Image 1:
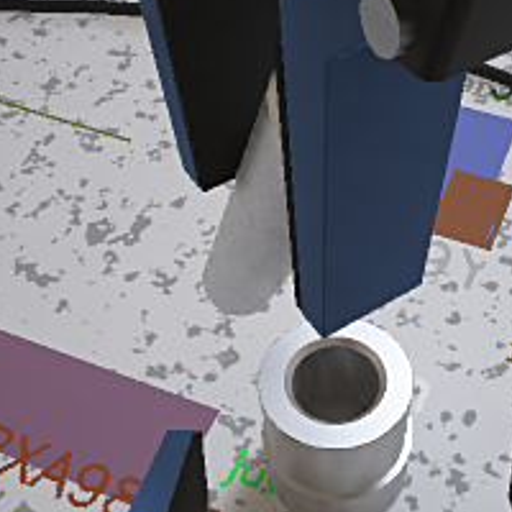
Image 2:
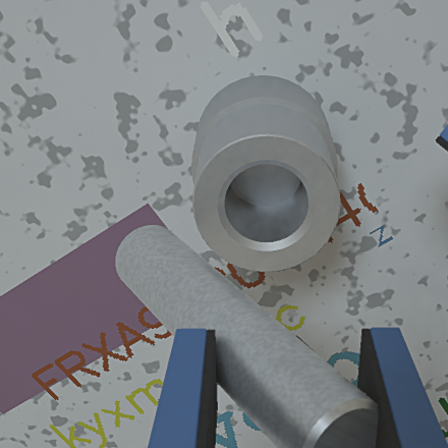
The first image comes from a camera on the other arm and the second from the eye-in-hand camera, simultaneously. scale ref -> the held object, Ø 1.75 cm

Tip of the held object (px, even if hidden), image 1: x=238, y=282
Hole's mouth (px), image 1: x=335, y=379
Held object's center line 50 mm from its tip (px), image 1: x=278, y=210
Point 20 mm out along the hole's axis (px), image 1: x=334, y=332
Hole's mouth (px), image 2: x=266, y=207
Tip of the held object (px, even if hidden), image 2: x=146, y=256
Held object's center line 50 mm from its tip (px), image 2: x=241, y=345
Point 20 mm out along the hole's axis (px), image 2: x=268, y=239
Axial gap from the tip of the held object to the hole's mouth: 1.24 cm
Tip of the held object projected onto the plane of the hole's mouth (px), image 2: x=152, y=235
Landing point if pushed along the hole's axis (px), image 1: x=244, y=312

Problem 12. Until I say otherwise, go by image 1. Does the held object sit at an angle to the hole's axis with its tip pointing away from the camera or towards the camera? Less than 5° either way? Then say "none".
Away

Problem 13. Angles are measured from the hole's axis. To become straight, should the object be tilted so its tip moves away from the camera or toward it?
It should be tilted so its tip moves toward the camera.

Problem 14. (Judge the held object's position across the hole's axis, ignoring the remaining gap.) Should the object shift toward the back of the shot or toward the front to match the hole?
Toward the front

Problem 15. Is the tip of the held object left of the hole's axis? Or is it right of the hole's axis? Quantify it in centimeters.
Left, 2.08 cm

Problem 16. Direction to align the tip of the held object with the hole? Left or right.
Right
